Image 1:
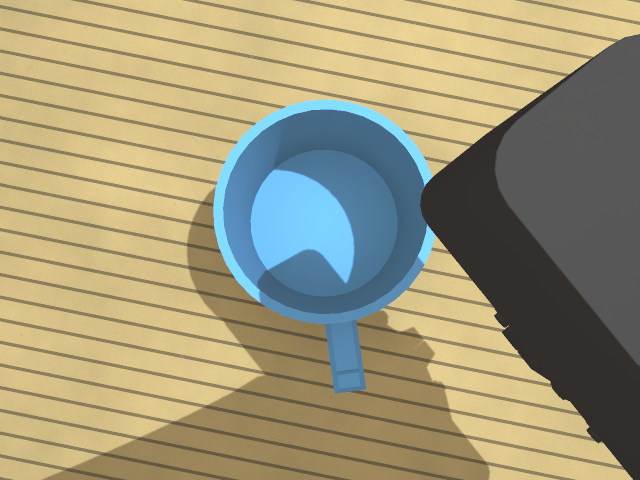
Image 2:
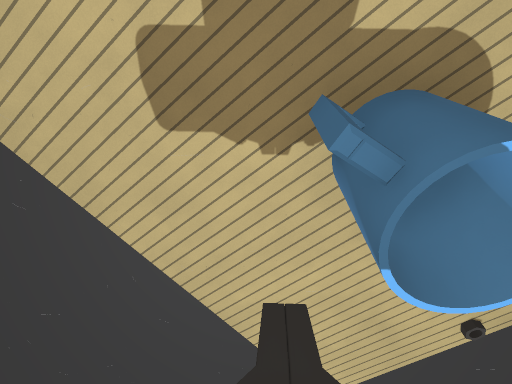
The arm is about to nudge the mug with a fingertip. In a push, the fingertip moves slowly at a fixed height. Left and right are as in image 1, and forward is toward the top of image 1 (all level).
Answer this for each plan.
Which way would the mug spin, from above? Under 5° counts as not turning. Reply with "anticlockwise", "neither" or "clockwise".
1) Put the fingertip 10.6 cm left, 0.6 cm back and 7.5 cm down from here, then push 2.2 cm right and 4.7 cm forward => clockwise
